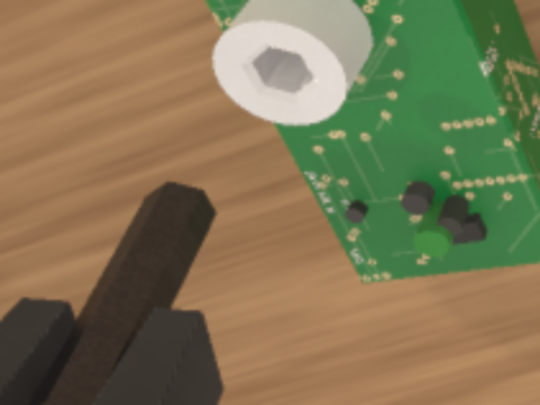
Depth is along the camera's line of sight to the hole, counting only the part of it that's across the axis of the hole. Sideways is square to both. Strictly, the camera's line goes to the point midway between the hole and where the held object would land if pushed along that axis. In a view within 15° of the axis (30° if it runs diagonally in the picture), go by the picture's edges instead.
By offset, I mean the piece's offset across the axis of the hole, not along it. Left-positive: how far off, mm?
1.4 mm
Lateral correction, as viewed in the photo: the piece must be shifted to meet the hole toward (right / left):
Right
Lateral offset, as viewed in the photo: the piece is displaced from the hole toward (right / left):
Left
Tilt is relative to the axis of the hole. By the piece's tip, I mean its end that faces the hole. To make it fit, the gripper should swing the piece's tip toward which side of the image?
Right
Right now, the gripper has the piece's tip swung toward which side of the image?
Left
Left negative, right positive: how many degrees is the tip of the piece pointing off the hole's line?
-5°
